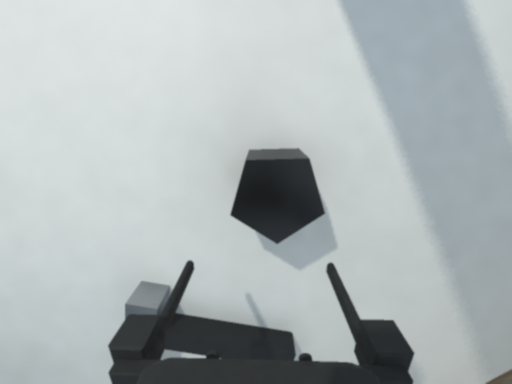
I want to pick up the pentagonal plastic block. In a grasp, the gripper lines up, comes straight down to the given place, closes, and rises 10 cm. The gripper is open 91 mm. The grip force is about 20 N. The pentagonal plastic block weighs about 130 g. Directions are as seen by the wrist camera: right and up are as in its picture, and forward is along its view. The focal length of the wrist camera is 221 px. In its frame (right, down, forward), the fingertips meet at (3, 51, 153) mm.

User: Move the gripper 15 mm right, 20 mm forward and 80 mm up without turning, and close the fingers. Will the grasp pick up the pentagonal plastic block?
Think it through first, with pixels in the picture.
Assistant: Open fingertips: (220, 154) and (336, 155)
Their height above the table: 18 mm
Way in: clear.
The fingers overlap it by 27 mm from their tips.
Width at the pads: 44 mm
Once gripped, the pads press on it about 20° from head-on.
Weight: about 130 g
Center of mass: (275, 189), 28 mm horizontally from the middle of where it's gripped
The pads can hold that.
Answer: Yes.

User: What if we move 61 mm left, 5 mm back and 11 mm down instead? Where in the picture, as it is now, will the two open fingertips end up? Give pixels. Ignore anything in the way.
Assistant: (101, 283) and (236, 285)

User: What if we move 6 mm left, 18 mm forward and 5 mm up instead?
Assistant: (193, 250) and (311, 252)

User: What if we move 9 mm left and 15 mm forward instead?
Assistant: (188, 258) and (308, 260)

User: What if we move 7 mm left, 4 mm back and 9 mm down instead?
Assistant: (182, 280) and (317, 283)

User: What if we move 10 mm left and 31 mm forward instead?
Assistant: (192, 252) and (301, 254)

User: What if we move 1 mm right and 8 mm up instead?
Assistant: (195, 253) and (327, 255)

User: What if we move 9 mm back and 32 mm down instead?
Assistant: (190, 319) and (330, 322)
